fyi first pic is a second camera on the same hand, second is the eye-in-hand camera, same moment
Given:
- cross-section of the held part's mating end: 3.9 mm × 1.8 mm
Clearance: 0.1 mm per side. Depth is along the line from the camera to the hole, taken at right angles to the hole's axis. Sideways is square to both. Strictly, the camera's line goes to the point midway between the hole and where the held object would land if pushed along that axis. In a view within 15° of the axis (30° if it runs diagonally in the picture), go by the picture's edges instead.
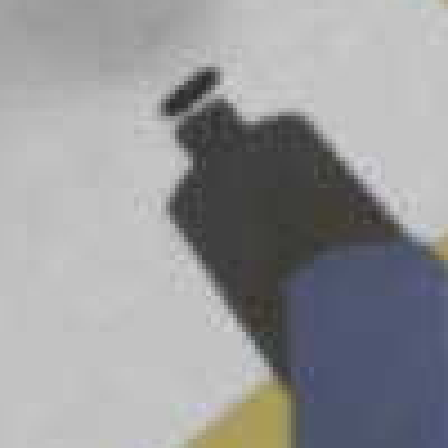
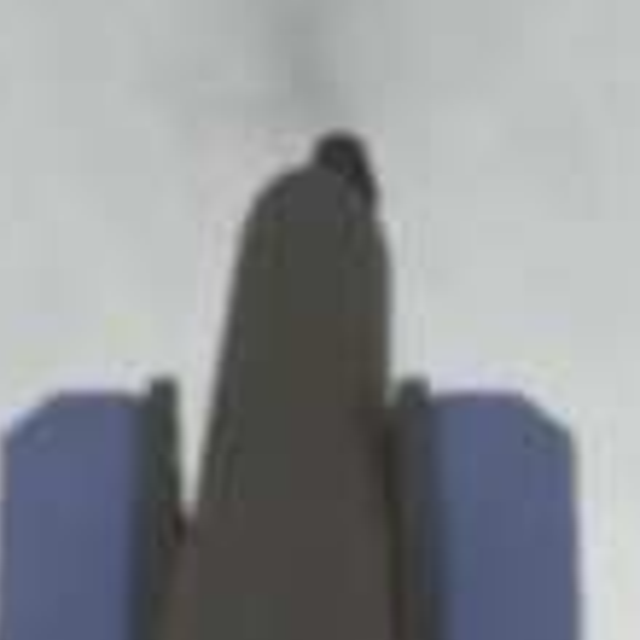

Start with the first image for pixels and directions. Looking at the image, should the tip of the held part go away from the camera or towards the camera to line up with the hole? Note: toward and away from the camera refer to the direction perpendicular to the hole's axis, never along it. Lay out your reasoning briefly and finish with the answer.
The first image: tip at (200, 118), hole at (190, 93)
The second image: tip at (318, 221), hole at (346, 178)
Let g be the gap along the axis, d the offset away from the first image's camera, and s the offset to the right in the first image
s ≈ -0.3 mm
In the first image it looks 1.5 mm out along the axis: 0.78 g + 0.62 d = 1.5
In the second image it looks -1.2 mm across the axis (right is positive): 1.0 d - 0.05 s = -1.2
Solving: g = 2.9 mm, d = -1.2 mm
Answer: Away

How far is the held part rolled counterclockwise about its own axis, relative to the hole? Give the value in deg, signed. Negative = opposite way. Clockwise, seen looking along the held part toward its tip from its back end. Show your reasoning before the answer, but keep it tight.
Across its tip, its midline runs from (172, 137) to (228, 99)
Matched to the hole, that would run from (175, 141) to (225, 95)
So it's rolled about 12° clockwise
Answer: -12

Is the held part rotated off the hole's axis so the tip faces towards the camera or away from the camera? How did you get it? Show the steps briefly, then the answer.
If it were straight, the held part would be seen about 52° from end-on
It's seen about 50° from end-on
Its back end leans 52 - 50 = 2° towards the camera, so its tip points away from the camera
Answer: Away

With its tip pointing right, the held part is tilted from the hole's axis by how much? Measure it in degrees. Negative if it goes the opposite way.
-3
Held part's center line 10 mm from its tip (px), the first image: (285, 229)
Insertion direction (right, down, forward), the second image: [0.00, -0.59, 0.81]
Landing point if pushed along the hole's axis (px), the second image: (318, 186)
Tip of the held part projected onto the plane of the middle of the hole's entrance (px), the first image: (178, 85)

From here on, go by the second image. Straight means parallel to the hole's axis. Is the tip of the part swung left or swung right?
It's swung right.
